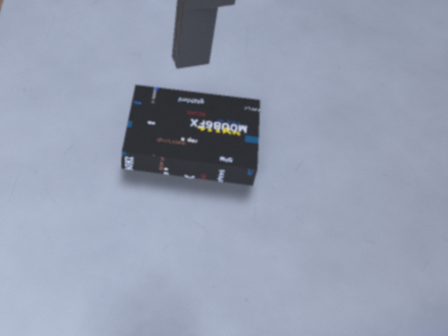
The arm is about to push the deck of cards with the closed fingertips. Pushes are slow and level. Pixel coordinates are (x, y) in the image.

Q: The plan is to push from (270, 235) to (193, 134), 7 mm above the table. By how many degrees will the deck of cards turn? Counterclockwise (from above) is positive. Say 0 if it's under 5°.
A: 22
